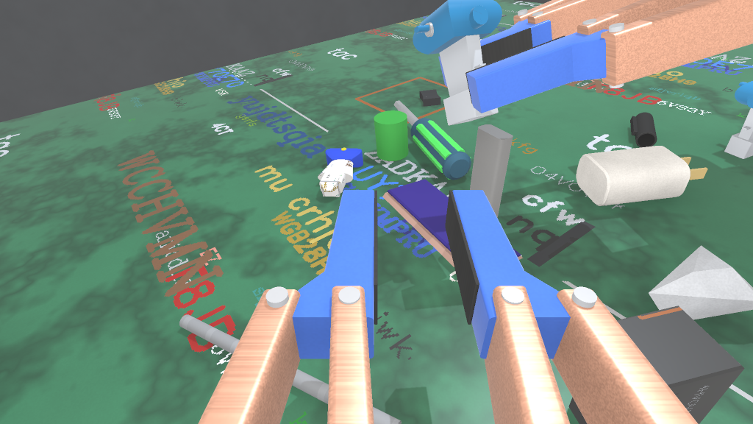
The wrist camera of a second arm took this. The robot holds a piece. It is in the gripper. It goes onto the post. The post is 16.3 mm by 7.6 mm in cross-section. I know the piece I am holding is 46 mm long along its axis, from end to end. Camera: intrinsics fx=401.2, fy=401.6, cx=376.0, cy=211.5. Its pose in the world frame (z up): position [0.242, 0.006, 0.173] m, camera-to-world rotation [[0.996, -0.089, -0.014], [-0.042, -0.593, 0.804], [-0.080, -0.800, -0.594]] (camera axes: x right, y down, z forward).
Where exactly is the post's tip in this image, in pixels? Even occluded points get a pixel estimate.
(495,131)

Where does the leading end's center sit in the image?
(472,119)

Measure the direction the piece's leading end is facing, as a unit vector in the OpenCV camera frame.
[0.21, 0.97, 0.12]

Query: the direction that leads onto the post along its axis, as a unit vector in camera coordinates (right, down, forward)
[0.02, 0.82, 0.57]

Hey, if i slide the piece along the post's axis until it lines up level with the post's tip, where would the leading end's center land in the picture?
(470,131)

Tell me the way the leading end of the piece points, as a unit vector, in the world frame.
[0.12, -0.49, -0.86]

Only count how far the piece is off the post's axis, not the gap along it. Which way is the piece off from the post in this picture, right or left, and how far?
Left, 10 mm

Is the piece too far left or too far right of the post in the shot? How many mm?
Left, 10 mm

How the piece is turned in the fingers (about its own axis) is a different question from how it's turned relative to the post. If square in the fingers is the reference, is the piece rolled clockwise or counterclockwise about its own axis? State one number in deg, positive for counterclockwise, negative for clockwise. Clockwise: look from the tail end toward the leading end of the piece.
19

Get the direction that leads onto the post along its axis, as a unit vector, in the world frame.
[-0.06, -0.03, -1.00]

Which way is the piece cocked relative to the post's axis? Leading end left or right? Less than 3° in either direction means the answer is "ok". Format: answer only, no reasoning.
right

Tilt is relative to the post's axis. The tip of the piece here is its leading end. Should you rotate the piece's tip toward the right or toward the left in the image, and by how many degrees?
Toward the left, 18°

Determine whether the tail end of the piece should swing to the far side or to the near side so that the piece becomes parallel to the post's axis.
near side

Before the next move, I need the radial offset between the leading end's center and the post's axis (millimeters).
10 mm
